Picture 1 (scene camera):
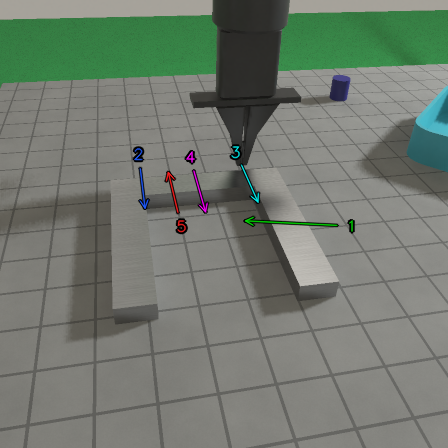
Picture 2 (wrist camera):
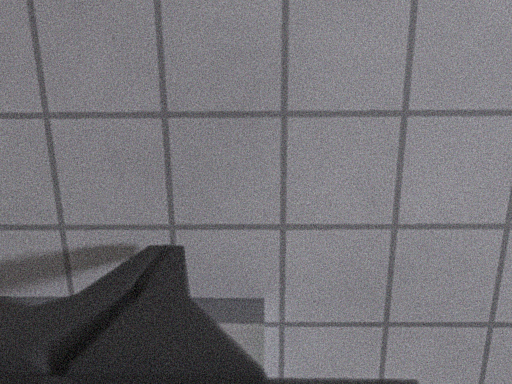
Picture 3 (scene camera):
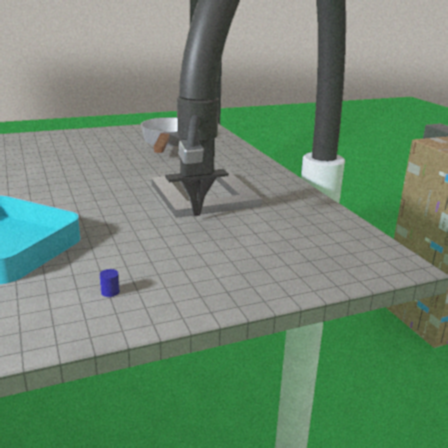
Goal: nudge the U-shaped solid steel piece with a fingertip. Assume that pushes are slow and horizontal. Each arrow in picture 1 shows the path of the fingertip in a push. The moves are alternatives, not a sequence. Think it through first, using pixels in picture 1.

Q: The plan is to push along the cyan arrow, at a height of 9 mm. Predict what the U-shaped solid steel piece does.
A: Center of mass: [207, 220]
Path: [241, 164] to [257, 201]
Looking along the push, its line passes 50 mm left of the center of mass.
Pushing on the left turns it clockwise.
Answer: It slides, and turns clockwise by about 15° (seen from above).

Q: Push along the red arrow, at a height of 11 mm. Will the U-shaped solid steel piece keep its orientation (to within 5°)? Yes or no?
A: Center of mass: [207, 220]
Path: [177, 212] to [168, 172]
Looking along the push, its line passes 24 mm left of the center of mass.
Pushing on the left turns it clockwise.
Answer: No
